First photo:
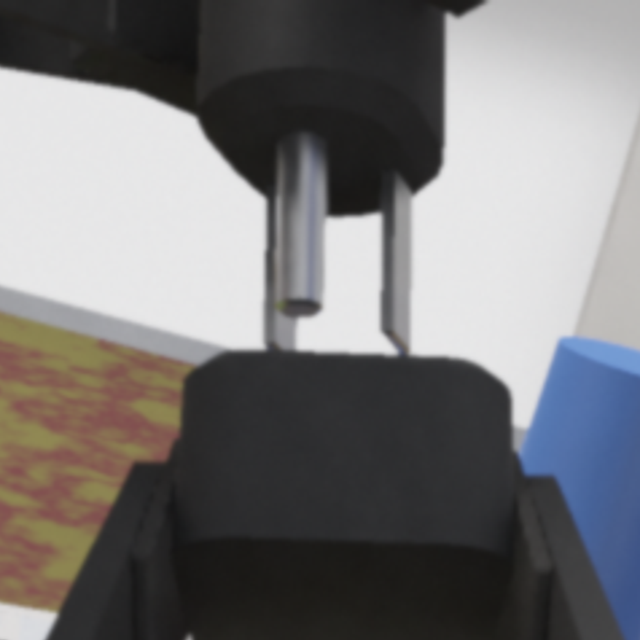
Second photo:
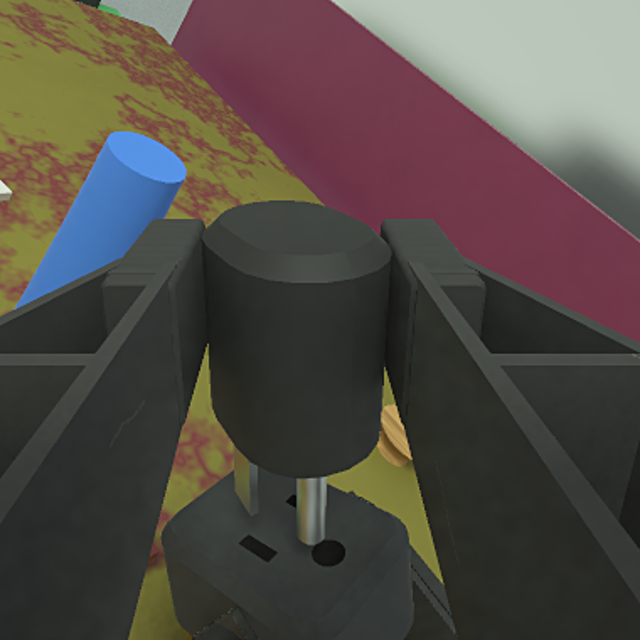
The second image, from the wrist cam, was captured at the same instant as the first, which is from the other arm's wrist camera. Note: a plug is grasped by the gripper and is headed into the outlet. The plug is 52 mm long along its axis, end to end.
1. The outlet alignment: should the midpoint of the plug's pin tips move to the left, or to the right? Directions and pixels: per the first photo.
right
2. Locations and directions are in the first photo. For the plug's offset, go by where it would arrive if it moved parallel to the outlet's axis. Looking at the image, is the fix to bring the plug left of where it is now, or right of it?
The fix is to bring it right.
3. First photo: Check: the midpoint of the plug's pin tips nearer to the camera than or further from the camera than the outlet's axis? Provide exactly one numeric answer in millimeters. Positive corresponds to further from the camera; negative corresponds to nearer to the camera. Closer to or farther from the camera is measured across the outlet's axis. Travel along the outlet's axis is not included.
-1.0
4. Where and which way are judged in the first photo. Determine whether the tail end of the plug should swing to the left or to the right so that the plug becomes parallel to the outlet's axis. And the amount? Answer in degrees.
right, 1°
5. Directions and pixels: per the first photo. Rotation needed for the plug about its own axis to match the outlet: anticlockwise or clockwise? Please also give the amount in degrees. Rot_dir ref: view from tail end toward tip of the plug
anticlockwise, 19°
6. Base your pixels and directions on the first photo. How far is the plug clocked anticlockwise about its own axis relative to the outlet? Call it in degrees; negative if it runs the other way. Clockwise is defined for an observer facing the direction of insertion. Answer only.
-19
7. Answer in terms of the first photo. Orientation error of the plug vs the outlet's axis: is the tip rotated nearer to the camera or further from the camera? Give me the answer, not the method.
further
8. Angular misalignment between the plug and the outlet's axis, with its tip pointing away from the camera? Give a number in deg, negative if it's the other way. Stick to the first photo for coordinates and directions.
+8
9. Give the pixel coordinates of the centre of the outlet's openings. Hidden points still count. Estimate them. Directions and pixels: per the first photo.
(343, 414)
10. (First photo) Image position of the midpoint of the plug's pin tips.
(320, 333)
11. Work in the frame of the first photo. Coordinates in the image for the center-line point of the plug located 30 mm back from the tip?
(325, 58)
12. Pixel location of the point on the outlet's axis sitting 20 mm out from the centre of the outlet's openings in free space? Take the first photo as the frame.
(348, 239)
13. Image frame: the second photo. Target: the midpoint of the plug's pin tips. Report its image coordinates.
(293, 509)
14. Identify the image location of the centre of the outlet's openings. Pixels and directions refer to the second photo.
(302, 537)
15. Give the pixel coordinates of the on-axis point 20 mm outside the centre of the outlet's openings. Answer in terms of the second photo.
(291, 439)
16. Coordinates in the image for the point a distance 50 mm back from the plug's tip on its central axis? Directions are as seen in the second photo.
(293, 234)
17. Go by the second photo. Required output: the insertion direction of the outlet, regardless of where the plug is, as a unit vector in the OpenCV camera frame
[0.10, 0.97, 0.23]
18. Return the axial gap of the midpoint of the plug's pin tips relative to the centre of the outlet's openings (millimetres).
8.4 mm
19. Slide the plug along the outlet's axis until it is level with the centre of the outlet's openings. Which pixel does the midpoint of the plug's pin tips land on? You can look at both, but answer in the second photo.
(297, 550)
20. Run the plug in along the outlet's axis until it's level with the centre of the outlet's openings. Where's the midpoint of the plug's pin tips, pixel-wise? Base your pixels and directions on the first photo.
(317, 408)
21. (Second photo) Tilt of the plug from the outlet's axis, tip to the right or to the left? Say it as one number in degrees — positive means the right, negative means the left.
-5
